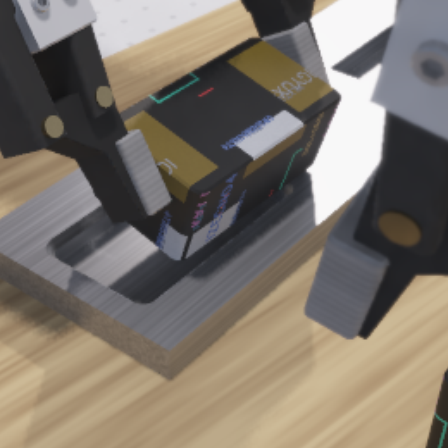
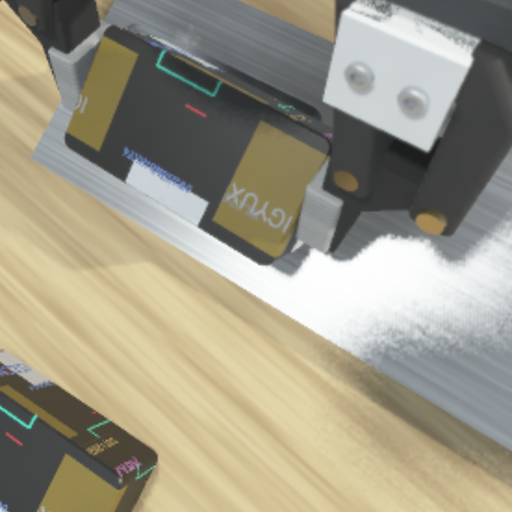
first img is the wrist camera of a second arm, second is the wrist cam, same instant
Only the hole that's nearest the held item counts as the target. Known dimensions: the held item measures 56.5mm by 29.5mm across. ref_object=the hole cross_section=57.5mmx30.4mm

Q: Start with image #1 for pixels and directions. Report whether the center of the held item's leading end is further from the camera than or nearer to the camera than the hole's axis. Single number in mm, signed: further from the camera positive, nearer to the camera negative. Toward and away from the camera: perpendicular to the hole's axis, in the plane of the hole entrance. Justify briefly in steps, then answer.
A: Image #1: leading end at (207, 177), hole at (173, 216)
Image #2: leading end at (226, 142), hole at (191, 122)
Let g be the gap along the axis, d the offset away from image #1's camera, and s the offset to the right in image #1
s ≈ 8.4 mm
In image #1 it looks 9.8 mm out along the axis: 0.8 g + 0.6 d - 0.01 s = 9.8
In image #2 it looks -9.5 mm out along the axis: 0.41 g - 0.61 d - 0.68 s = -9.5
Solving: g = 5.1 mm, d = 9.6 mm
Answer: 9.6
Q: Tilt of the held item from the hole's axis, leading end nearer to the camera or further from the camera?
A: Further
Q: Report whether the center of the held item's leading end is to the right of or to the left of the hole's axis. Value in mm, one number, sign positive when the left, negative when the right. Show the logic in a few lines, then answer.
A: Leading end at (207, 177), hole at (173, 216)
Gap along the axis ≈ 5.1 mm
Pushed straight in, it lands at (206, 194)
Its miss has a component of 33.3 px to the right
Scale that way ≈ 3.97 px/mm
Offset = 33.3 / 3.97 = 8.4 mm
Answer: -8.4
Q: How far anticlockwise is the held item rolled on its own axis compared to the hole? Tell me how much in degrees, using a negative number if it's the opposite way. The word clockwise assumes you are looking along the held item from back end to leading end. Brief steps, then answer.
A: Across its leading end, its midline runs from (166, 146) to (250, 209)
Matched to the hole, that would run from (165, 146) to (250, 209)
So it's rolled about 1° clockwise
Answer: -1
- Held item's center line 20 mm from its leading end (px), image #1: (226, 117)
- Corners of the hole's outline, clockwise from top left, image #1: (48, 248), (196, 146), (290, 186), (144, 301)
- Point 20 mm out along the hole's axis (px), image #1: (173, 148)
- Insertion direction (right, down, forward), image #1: [0.04, 0.76, 0.65]
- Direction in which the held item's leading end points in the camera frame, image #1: [-0.16, 0.64, 0.75]
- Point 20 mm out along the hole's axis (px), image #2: (163, 99)
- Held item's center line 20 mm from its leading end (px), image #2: (191, 142)
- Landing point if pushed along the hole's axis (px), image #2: (231, 147)
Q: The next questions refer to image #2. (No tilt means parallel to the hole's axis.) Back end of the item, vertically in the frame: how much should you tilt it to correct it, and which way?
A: 13°, up
